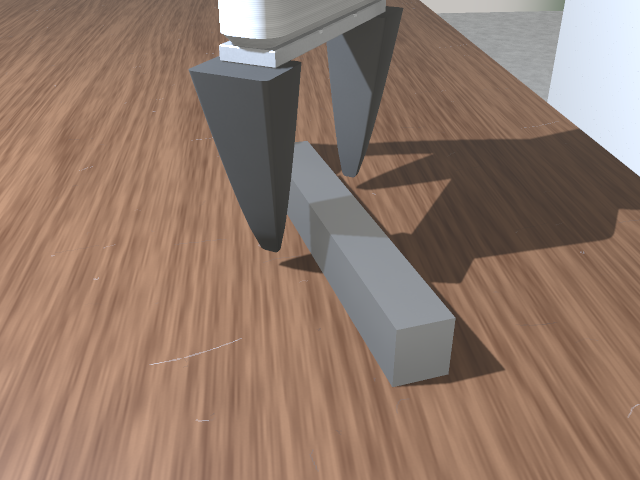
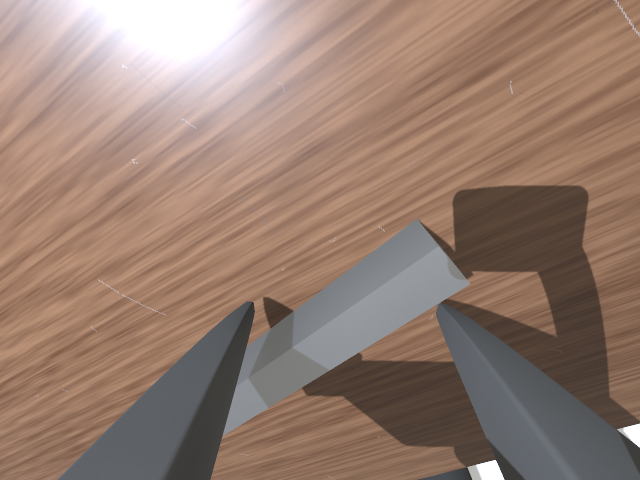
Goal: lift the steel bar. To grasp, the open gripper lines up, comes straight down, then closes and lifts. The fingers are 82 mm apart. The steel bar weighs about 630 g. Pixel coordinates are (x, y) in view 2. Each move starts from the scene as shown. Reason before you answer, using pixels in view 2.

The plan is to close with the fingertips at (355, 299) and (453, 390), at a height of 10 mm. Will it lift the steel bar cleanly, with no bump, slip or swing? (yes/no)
Way in: a finger hits the steel bar at (364, 318).
Answer: no

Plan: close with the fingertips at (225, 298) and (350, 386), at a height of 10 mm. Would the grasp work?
Way in: clear.
The fingers overlap it by 14 mm from their tips.
Width at the pads: 20 mm
Once gripped, the pads press on it head-on.
Weight: about 630 g
Center of mass: (293, 350), 0 mm horizontally from the middle of where it's gripped
The pads can hold that.
Answer: Yes

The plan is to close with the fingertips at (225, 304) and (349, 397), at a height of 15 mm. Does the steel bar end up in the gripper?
Way in: clear.
The fingers overlap it by 9 mm from their tips.
Width at the pads: 20 mm
Once gripped, the pads press on it head-on.
Weight: about 630 g
Center of mass: (293, 350), 0 mm horizontally from the middle of where it's gripped
The pads can hold that.
Answer: Yes.

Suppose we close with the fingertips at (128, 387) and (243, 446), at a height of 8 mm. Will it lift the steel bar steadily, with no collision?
Way in: clear.
Between the pads: nothing. They close 8 mm to the side of it.
Answer: No.

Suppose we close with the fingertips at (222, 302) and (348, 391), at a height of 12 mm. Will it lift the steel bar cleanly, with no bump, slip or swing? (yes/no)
Way in: clear.
The fingers overlap it by 12 mm from their tips.
Width at the pads: 20 mm
Once gripped, the pads press on it head-on.
Weight: about 630 g
Center of mass: (293, 350), 1 mm horizontally from the middle of where it's gripped
The pads can hold that.
Answer: yes

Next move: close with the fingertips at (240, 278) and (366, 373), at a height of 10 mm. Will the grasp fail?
Way in: clear.
The fingers overlap it by 14 mm from their tips.
Width at the pads: 20 mm
Once gripped, the pads press on it head-on.
Weight: about 630 g
Center of mass: (293, 350), 13 mm horizontally from the middle of where it's gripped
The pads can hold that.
Answer: No.

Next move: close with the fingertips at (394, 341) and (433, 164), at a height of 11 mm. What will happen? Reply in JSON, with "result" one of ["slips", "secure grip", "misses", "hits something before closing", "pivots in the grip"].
Way in: clear.
The fingers overlap it by 13 mm from their tips.
Width at the pads: 36 mm
Once gripped, the pads press on it about 20° from head-on.
Weight: about 630 g
Center of mass: (293, 350), 67 mm horizontally from the middle of where it's gripped
That's more twist than the pads can resist.
Answer: {"result": "pivots in the grip"}

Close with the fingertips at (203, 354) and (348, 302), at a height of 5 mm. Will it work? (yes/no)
Way in: a finger hits the steel bar at (354, 337).
Answer: no
